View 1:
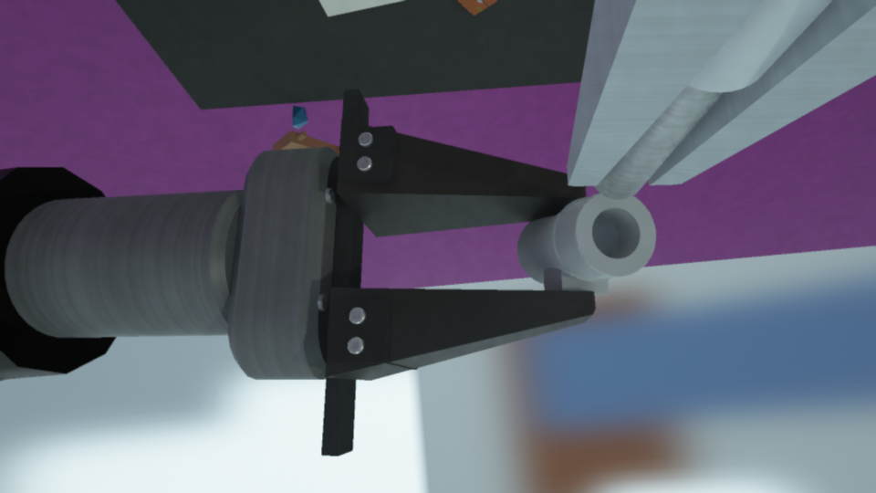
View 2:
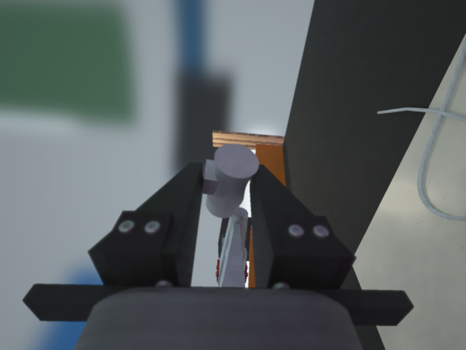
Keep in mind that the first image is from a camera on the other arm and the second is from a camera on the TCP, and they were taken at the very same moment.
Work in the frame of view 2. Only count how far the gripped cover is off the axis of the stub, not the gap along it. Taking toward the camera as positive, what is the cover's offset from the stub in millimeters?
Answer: -1.0 mm
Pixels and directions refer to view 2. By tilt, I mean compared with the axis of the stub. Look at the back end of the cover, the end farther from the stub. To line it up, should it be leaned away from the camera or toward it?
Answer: Away
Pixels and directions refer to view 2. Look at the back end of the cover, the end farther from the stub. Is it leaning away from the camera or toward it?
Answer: Toward it
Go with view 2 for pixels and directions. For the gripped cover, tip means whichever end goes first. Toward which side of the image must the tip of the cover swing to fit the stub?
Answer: Right
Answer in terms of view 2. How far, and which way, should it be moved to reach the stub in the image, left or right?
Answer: 12.2 mm right
